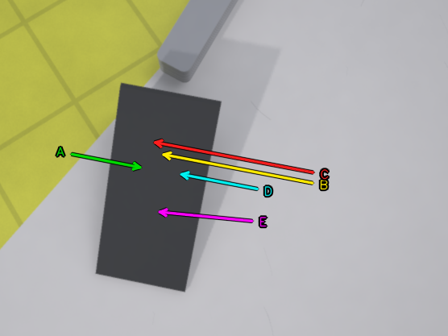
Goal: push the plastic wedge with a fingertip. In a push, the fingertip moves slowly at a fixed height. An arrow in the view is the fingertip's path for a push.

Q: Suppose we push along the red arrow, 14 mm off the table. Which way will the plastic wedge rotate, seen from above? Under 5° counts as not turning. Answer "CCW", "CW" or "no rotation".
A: CCW
